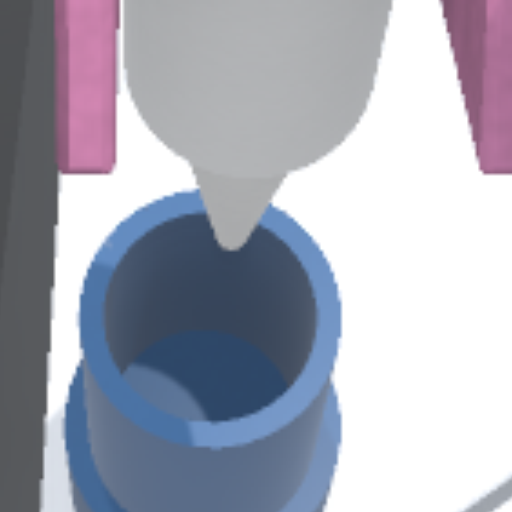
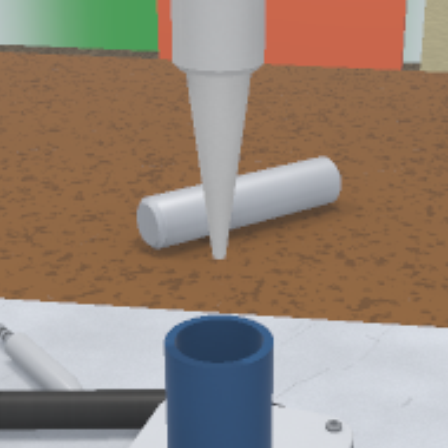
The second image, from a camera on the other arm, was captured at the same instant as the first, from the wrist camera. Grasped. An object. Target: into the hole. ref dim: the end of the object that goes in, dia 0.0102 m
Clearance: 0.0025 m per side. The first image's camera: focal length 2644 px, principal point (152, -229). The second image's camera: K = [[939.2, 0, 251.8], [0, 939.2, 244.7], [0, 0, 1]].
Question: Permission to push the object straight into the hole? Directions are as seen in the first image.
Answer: Yes. It's lined up and straight, so slide it straight in.
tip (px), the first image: (231, 234)
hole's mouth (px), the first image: (210, 315)
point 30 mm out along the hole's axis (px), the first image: (219, 179)
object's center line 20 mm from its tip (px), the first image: (242, 133)
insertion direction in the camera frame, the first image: [0.00, 0.46, 0.89]
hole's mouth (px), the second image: (219, 340)
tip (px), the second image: (219, 256)
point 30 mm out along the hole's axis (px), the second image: (217, 172)
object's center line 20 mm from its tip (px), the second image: (218, 140)
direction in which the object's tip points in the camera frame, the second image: [-0.01, 0.92, 0.39]
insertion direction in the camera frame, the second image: [-0.01, 0.92, 0.39]
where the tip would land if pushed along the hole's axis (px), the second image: (219, 335)
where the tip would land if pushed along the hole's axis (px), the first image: (226, 297)
